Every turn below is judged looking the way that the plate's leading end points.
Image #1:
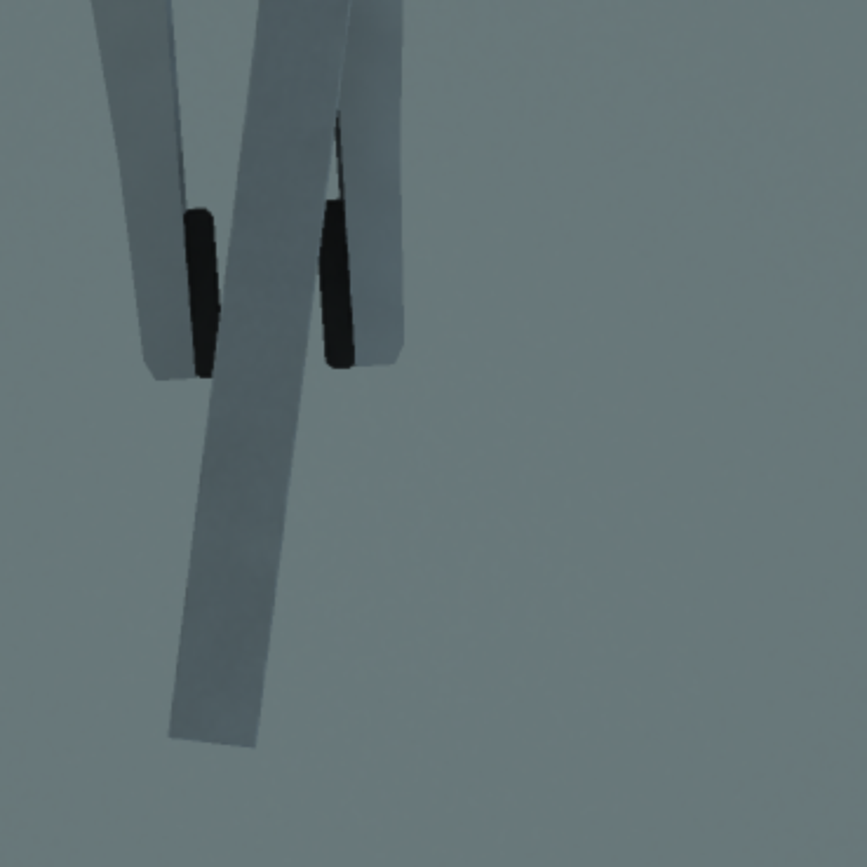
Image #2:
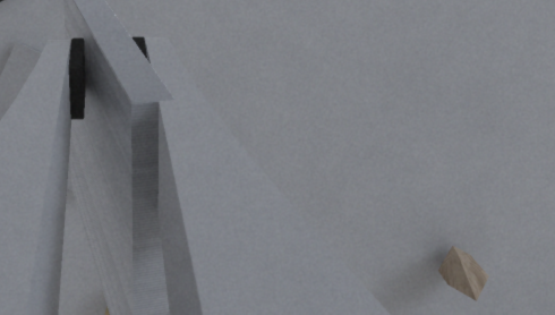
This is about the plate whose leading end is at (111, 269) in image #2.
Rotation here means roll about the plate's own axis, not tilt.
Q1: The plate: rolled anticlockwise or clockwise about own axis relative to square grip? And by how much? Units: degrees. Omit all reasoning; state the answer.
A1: 11° anticlockwise
